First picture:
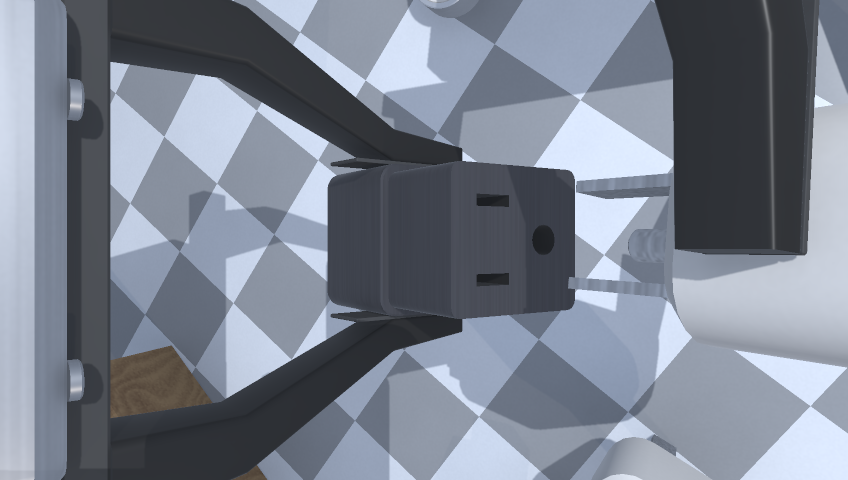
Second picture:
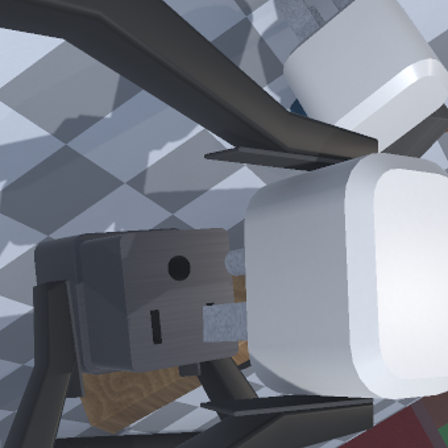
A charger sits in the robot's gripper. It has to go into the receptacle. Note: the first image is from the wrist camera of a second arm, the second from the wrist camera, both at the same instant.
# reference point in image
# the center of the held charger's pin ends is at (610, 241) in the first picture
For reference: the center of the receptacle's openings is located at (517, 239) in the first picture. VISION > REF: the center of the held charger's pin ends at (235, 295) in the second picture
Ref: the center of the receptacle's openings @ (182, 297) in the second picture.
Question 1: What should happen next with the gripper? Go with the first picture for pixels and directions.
Swing the charger's rear end 3° nearer to the camera, pivoting on its leading end. Twist it 6° anticlockwise, as seen from its rear end. Then slide it straight in.
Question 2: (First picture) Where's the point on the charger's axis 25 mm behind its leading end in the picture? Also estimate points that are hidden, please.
(801, 243)
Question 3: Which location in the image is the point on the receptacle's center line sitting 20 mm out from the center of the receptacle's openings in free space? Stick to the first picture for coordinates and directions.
(614, 239)
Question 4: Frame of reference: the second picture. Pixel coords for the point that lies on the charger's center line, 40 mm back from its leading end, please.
(387, 277)
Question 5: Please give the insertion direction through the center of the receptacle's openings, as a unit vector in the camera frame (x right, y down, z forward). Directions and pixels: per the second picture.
[-0.62, 0.04, 0.79]
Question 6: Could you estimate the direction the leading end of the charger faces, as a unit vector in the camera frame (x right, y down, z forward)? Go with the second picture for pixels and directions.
[-0.62, 0.08, 0.78]
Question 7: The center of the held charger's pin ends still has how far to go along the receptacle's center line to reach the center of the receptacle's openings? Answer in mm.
19.2 mm
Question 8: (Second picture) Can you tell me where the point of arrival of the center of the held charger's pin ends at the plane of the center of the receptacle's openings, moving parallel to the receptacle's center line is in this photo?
(182, 297)
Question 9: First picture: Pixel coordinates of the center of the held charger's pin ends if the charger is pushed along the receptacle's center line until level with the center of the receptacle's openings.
(517, 240)
